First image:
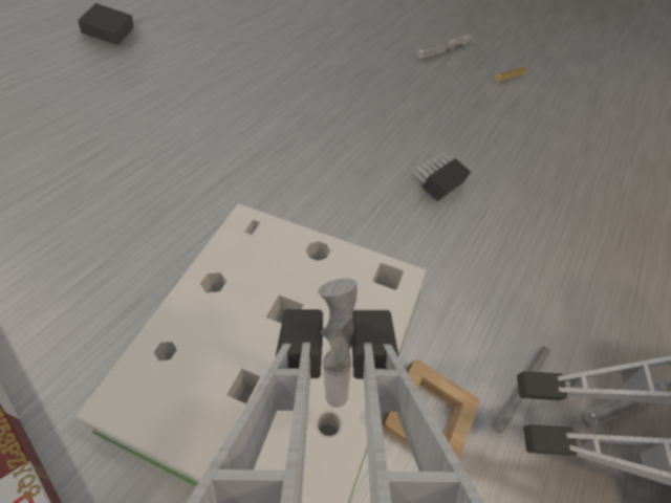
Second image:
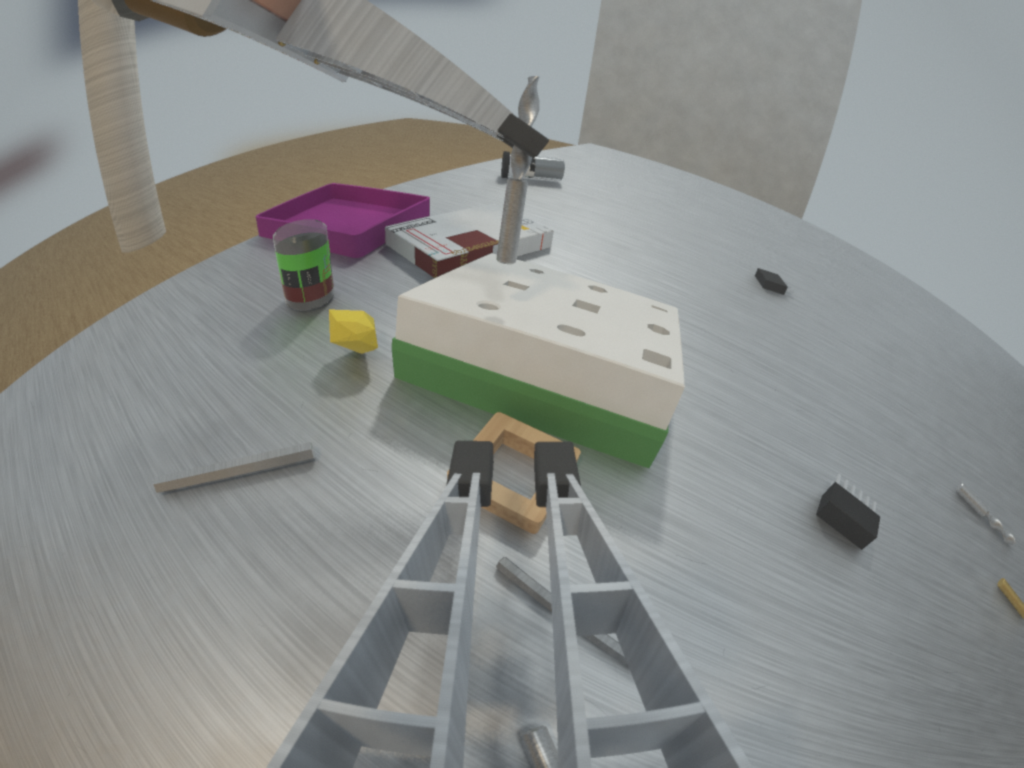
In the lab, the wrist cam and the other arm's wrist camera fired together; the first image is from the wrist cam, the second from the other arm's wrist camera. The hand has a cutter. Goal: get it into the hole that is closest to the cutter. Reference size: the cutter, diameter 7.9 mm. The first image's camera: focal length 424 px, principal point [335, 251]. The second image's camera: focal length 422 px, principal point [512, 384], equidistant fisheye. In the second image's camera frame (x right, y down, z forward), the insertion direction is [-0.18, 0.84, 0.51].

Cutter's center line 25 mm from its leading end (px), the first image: [336, 371]
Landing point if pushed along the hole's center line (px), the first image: [334, 413]
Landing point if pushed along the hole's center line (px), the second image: [497, 308]
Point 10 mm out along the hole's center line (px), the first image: [330, 415]
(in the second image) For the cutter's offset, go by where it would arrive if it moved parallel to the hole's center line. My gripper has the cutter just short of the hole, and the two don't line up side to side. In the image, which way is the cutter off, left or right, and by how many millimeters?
Right, 3.8 mm
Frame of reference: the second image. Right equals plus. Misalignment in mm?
3.8 mm
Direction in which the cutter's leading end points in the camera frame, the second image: [-0.14, 0.87, 0.47]
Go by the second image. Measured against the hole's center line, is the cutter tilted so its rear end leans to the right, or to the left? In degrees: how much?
2° left
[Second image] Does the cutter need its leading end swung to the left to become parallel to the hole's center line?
Yes
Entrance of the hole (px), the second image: [488, 305]
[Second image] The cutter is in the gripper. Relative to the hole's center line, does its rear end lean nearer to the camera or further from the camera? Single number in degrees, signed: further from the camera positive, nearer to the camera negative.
3
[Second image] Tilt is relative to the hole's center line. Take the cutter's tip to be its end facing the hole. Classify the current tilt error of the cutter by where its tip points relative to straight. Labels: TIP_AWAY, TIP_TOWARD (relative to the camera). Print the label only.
TIP_TOWARD
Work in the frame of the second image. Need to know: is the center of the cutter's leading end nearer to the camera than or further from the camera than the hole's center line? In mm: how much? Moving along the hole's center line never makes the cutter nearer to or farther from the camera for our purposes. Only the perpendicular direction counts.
1.6 mm nearer
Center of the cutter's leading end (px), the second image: [505, 262]
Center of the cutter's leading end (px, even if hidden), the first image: [336, 396]
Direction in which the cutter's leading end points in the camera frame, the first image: [0.00, 0.57, 0.82]
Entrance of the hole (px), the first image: [329, 423]
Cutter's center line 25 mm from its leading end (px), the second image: [514, 199]
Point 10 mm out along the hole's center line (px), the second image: [492, 282]
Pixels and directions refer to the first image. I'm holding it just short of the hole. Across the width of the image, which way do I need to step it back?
To the left.
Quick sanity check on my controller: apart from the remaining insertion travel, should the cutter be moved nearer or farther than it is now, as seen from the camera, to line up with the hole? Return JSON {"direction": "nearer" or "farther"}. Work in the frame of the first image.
{"direction": "nearer"}
